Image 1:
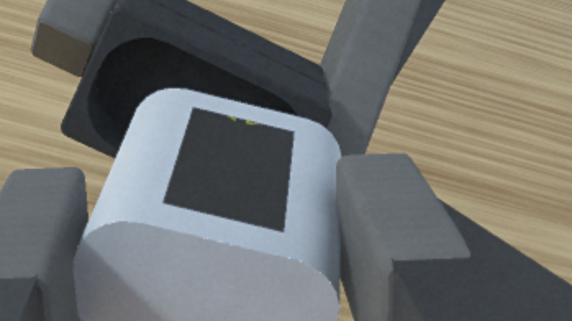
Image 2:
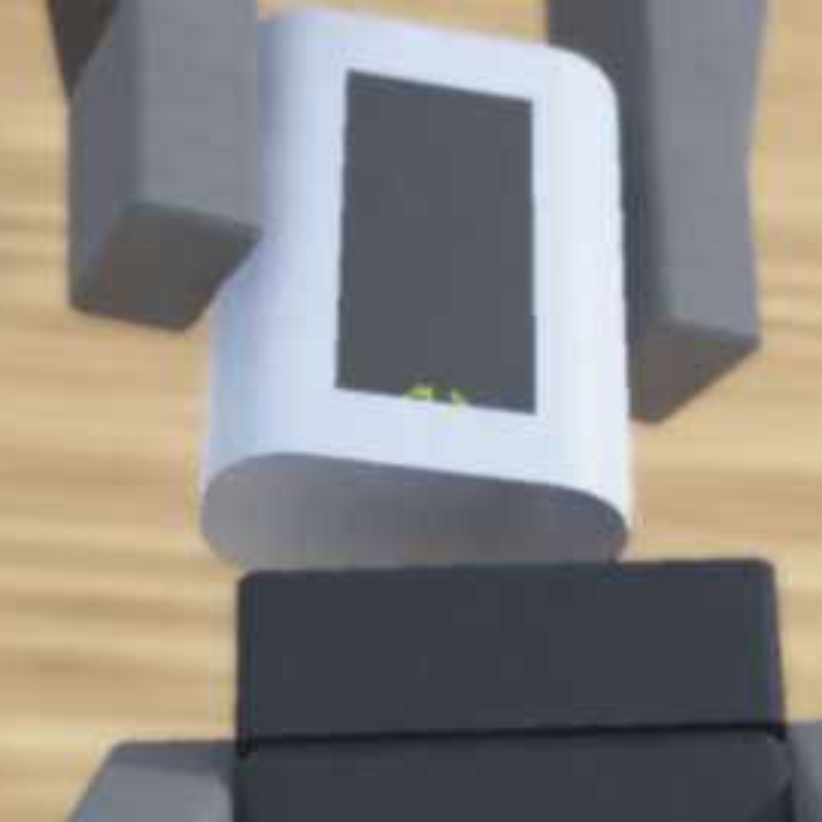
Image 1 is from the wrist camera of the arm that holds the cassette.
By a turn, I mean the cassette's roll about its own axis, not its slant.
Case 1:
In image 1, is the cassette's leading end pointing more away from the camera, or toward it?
away
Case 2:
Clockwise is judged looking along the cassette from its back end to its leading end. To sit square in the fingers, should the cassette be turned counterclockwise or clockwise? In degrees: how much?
14° counterclockwise
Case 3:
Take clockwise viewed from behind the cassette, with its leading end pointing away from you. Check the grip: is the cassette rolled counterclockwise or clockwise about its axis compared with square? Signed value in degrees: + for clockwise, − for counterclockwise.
14
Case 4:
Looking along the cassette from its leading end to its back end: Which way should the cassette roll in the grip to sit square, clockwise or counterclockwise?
clockwise
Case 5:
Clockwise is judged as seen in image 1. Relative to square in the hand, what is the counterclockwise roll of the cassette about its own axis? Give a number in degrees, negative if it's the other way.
-14
